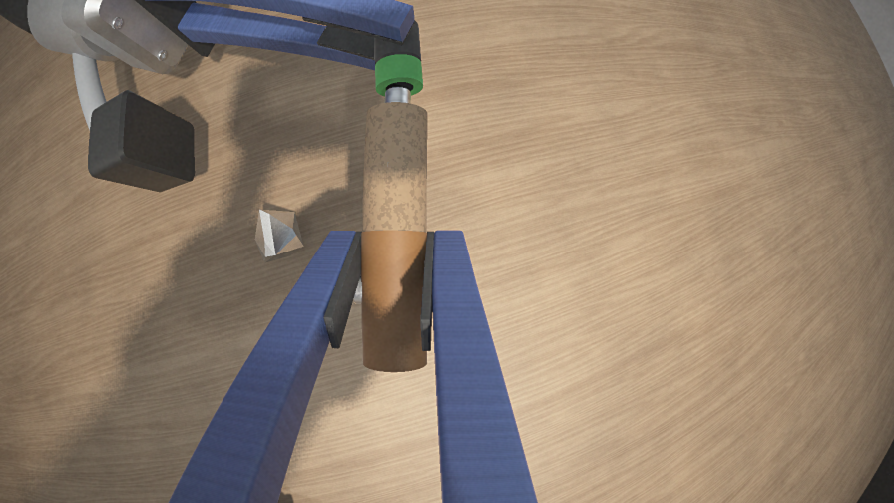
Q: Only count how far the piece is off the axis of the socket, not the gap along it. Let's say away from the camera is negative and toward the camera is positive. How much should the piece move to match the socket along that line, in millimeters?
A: -4.1 mm
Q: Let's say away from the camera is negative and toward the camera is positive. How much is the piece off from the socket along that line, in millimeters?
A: +4.1 mm
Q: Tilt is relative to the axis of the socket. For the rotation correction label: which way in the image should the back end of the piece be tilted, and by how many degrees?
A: Right, 5°
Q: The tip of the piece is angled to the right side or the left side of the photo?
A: It is angled to the right side.
